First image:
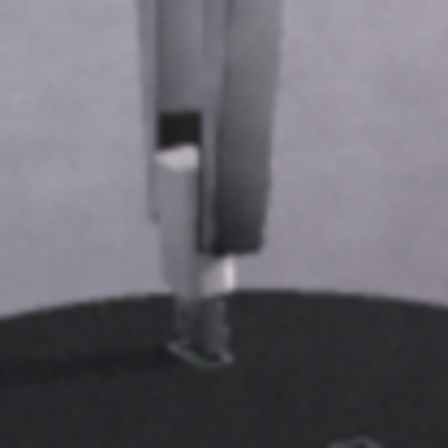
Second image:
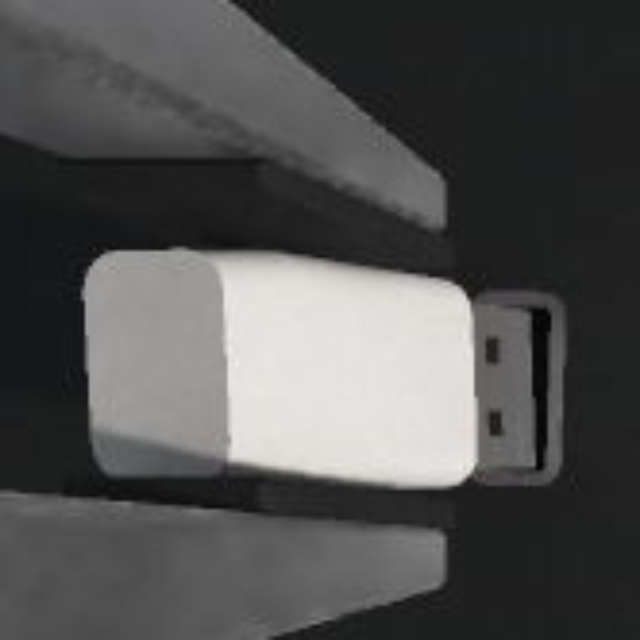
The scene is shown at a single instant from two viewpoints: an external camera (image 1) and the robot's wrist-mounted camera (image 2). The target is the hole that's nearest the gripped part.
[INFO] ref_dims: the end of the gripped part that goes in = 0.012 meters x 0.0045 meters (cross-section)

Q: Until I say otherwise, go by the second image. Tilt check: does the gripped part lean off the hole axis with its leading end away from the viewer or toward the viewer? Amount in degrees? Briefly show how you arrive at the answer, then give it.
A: If it were straight, the gripped part would be seen about 25° from end-on
It's seen about 30° from end-on
Its tail end leans 30 - 25 = 5° away from the viewer, so its leading end points toward the viewer
=> 5° toward
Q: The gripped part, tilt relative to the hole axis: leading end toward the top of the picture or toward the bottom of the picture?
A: up
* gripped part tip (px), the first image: (202,344)
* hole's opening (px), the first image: (201,352)
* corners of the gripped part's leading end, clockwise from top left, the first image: (177,336), (198,330), (227,351), (206,358)
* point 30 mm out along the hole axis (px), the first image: (197,198)
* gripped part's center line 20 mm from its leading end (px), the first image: (194,245)
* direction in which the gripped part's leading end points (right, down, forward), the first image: [0.06, 0.95, 0.31]
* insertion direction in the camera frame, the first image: [0.01, 0.98, 0.19]
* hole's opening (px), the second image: (514,388)
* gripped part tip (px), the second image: (506,390)
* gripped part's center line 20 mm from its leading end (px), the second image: (343,379)
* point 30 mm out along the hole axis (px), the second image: (303,326)
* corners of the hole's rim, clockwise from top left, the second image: (484,305), (551,307), (545,472), (478,470)
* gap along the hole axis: 1.8 mm
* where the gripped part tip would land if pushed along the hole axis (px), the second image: (516,393)
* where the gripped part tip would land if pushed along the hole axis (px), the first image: (202,353)
